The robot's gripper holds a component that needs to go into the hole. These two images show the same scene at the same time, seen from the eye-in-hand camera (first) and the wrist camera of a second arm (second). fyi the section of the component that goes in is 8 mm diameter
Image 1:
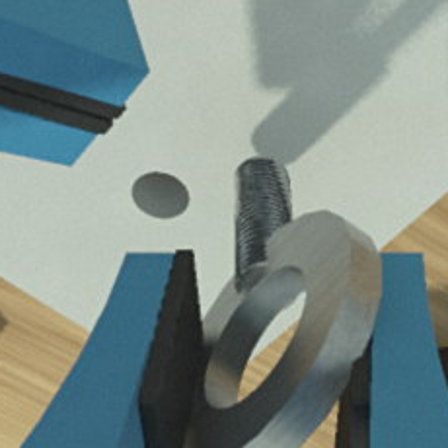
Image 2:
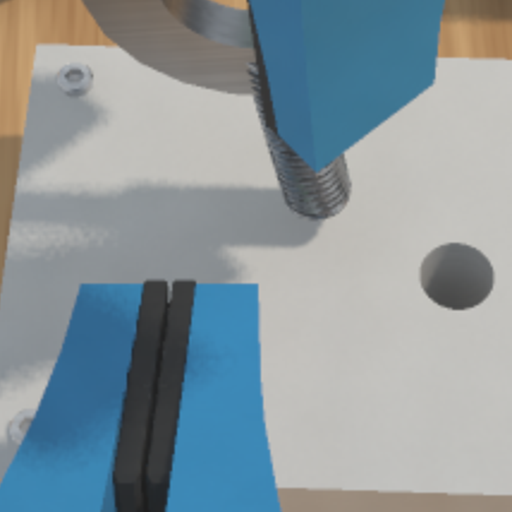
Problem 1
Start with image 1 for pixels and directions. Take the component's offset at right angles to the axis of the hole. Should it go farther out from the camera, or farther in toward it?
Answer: Farther out from the camera, 11.8 mm.
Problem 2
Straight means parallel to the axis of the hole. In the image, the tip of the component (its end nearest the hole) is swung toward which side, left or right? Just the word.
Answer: left
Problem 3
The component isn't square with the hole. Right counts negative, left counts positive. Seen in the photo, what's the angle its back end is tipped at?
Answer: -7°
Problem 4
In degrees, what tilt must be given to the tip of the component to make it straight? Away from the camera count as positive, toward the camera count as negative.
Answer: -7°
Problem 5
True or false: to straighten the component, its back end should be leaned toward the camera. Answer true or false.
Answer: false
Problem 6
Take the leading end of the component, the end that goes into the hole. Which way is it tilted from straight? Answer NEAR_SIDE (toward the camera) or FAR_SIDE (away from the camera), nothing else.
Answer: FAR_SIDE
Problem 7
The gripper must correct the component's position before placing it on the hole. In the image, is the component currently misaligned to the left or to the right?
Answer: To the right
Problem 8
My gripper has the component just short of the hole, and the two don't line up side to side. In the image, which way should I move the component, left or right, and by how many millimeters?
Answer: Left, 13.3 mm
